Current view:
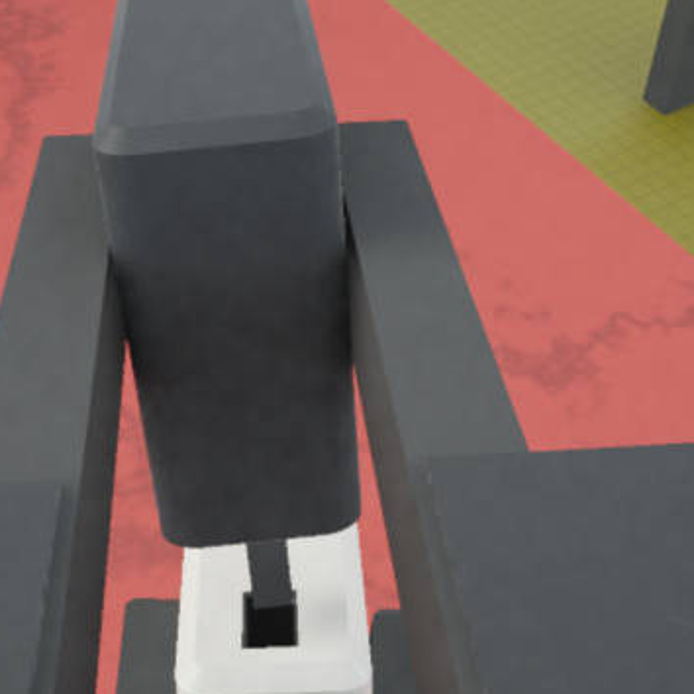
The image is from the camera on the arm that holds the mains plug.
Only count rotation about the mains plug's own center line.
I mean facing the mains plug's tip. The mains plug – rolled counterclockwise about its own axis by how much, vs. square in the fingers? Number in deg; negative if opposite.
0
